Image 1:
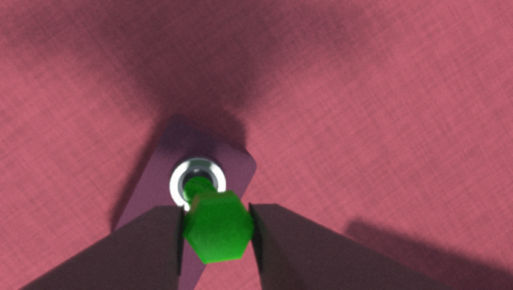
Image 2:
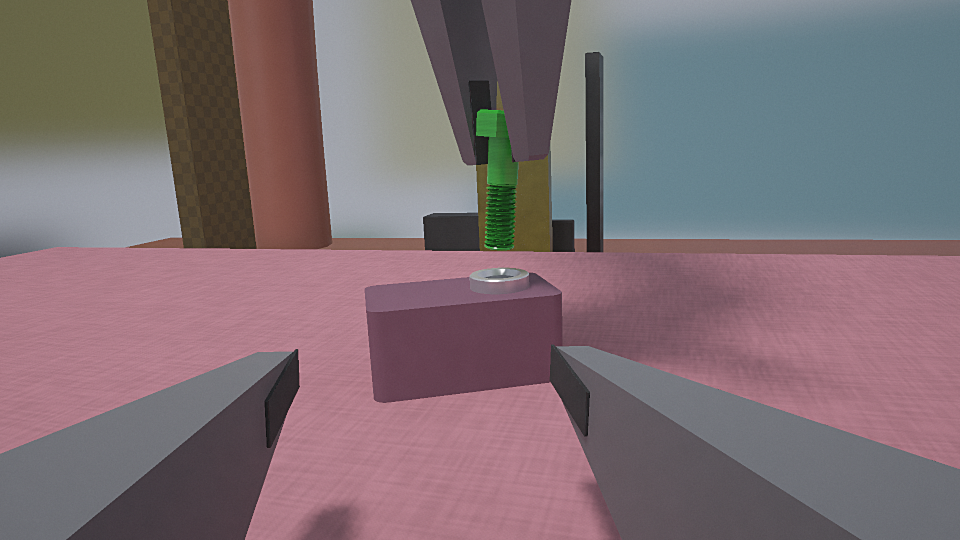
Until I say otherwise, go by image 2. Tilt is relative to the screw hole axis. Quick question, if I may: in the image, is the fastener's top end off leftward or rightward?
It is off 4.8° rightward.
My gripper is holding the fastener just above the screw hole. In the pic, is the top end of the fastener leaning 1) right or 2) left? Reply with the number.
1
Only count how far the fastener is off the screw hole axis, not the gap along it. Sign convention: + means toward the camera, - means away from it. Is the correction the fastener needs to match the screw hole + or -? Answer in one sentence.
The correction is +.
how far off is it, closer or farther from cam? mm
farther, 0.6 mm
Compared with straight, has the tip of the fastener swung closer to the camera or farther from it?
farther
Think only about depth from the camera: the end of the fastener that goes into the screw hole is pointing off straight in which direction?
Away from the camera
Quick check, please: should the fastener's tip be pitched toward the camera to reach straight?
Yes
